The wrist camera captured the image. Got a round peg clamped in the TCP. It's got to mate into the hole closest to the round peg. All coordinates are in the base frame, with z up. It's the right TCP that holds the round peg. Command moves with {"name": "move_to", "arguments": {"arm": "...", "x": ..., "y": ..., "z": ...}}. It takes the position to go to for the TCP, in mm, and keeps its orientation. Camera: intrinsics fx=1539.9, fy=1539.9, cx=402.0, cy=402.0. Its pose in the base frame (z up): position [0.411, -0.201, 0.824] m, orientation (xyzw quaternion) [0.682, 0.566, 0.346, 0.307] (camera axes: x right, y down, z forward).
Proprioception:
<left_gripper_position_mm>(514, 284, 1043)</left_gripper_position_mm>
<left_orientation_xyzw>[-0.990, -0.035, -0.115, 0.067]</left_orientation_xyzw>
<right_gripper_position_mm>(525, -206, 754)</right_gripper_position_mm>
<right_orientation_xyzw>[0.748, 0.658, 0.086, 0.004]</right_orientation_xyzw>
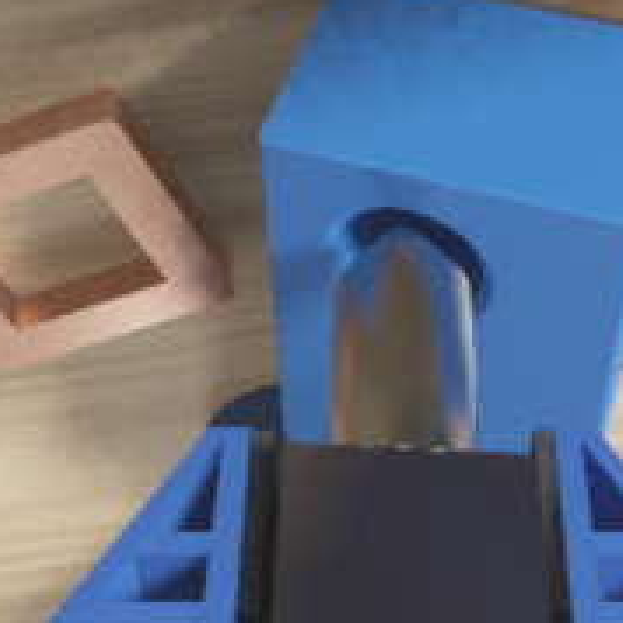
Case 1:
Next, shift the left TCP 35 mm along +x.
{"name": "move_to", "arguments": {"arm": "left", "x": 549, "y": 284, "z": 1043}}

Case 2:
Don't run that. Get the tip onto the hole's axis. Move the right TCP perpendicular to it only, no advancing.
{"name": "move_to", "arguments": {"arm": "right", "x": 532, "y": -207, "z": 754}}
